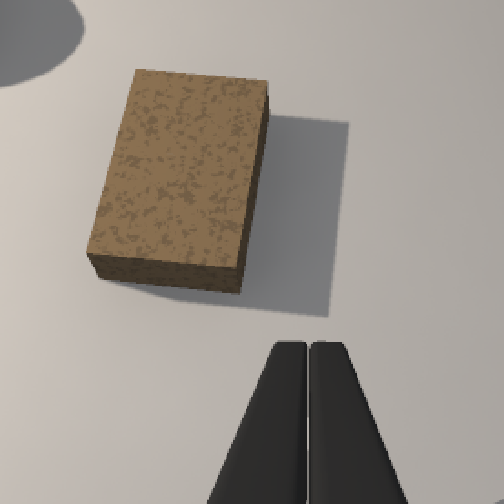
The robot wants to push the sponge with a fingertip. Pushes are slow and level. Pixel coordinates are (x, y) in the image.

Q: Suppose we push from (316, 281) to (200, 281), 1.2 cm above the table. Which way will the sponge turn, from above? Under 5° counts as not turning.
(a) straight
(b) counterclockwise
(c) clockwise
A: c
